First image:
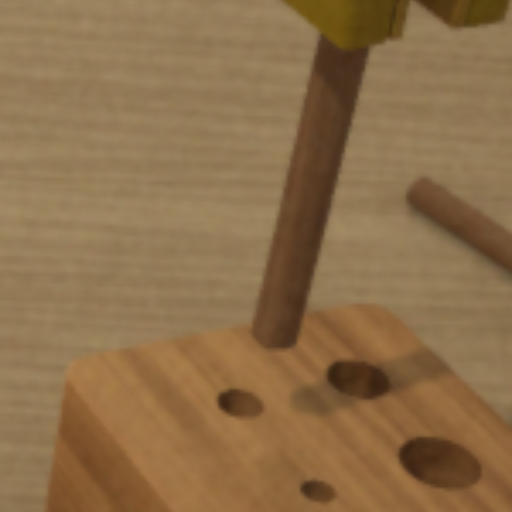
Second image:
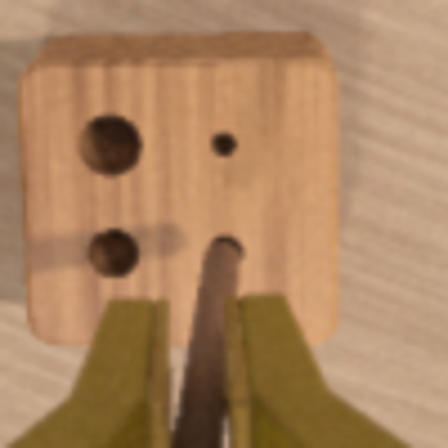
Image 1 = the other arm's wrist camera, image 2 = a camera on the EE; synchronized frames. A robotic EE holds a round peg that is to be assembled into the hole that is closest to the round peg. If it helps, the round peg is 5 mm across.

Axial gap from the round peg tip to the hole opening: 10 mm
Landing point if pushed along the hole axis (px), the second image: (223,234)
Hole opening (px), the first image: (240,403)
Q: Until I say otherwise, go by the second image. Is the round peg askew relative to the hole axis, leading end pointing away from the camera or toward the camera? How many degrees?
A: 1° toward
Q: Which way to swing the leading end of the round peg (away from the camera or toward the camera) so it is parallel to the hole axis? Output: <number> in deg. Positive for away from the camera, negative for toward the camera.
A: 1
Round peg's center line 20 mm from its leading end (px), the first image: (312,174)
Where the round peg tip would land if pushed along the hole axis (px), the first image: (255,418)
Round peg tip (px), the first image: (272,341)
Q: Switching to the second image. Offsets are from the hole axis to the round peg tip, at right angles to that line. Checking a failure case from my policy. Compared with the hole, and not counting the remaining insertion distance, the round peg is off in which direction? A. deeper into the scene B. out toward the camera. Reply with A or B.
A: B
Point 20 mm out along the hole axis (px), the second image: (223,304)
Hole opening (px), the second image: (225,253)
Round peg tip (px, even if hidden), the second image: (222,257)
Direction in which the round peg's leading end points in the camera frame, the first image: [-0.12, 0.85, 0.52]
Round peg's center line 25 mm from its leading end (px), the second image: (212,333)
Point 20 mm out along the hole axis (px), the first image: (274,249)
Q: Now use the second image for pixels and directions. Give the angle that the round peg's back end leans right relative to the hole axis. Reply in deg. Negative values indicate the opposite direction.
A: -2
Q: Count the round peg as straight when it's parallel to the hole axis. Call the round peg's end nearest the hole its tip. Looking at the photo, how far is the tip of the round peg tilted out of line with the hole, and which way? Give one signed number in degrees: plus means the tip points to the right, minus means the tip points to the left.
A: 2°
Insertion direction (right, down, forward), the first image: [-0.10, 0.83, 0.55]
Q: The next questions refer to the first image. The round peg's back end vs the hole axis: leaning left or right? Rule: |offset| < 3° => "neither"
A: neither
